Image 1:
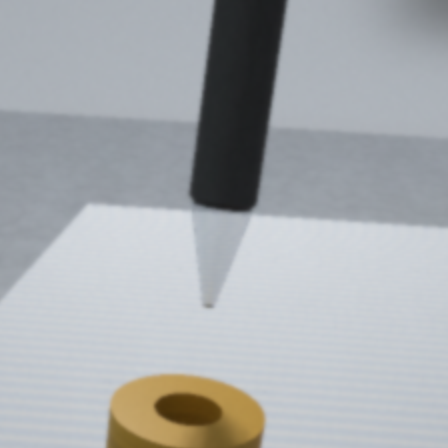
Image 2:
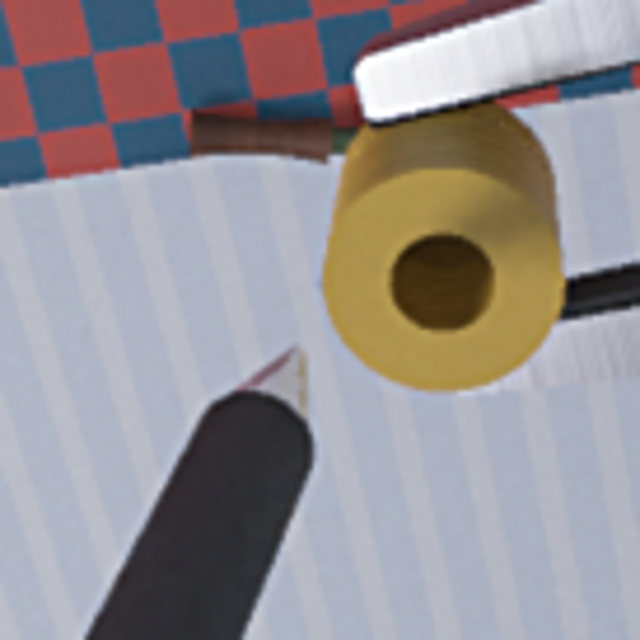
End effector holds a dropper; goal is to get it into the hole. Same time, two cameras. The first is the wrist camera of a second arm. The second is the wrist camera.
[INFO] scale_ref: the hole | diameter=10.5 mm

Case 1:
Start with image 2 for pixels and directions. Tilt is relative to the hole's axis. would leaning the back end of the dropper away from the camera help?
no

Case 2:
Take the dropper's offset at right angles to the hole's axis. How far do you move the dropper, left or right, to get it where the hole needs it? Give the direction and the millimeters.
12.9 mm right

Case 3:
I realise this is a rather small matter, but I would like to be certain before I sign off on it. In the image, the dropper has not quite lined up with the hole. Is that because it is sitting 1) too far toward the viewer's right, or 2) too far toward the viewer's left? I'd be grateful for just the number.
2

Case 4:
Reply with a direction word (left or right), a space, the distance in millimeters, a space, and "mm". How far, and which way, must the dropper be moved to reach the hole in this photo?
right 12.9 mm

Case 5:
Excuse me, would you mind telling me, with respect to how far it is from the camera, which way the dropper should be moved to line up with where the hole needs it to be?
Nearer the camera

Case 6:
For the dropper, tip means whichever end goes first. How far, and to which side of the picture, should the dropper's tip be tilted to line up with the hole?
7° to the left

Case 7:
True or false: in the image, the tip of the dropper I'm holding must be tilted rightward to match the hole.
False
